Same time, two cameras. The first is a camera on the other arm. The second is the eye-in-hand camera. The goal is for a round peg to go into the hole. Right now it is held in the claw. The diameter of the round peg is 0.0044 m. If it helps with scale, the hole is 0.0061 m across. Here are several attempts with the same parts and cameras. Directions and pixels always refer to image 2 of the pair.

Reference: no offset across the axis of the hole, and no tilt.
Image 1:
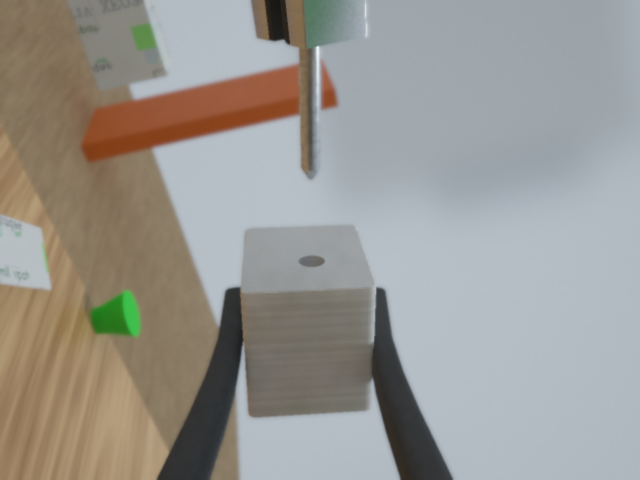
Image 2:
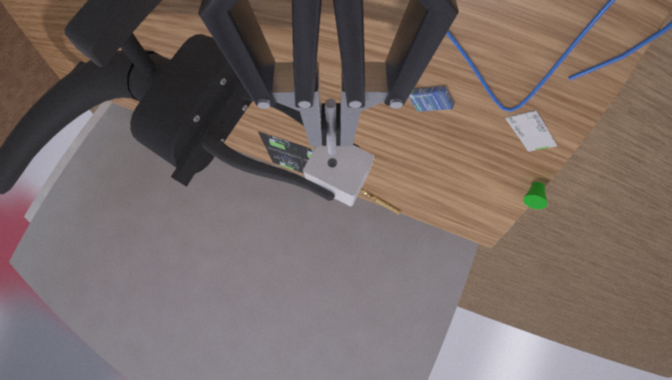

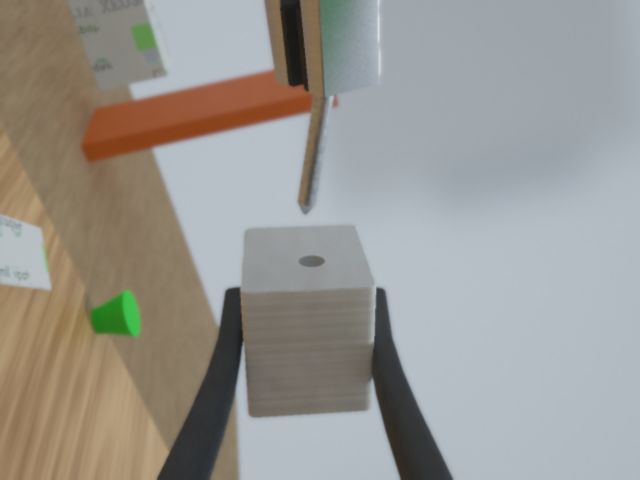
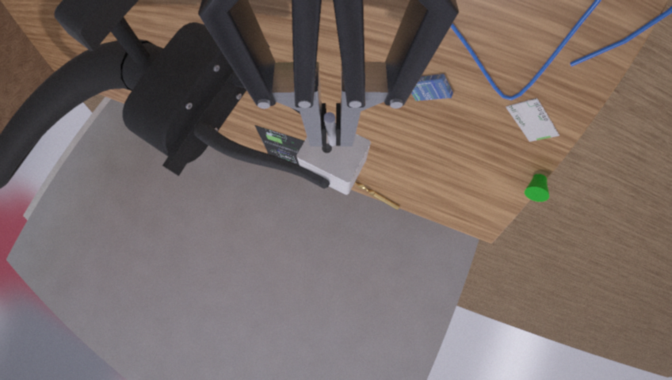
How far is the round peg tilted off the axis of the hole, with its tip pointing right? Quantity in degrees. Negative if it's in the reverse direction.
1.2
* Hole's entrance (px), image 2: (326, 148)
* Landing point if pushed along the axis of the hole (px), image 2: (333, 148)
